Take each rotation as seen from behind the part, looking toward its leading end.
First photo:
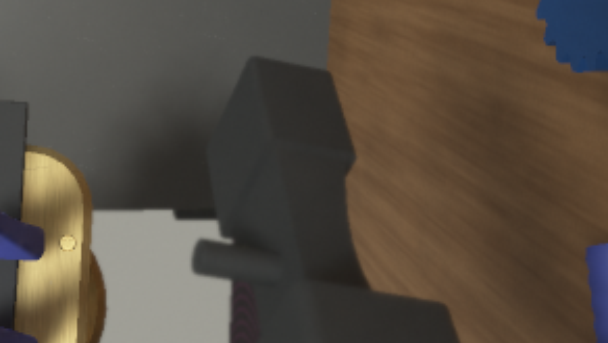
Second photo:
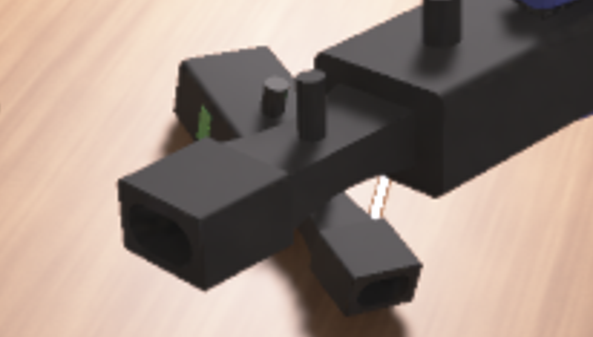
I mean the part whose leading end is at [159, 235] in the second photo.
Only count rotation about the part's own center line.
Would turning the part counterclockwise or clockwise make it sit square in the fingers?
counterclockwise
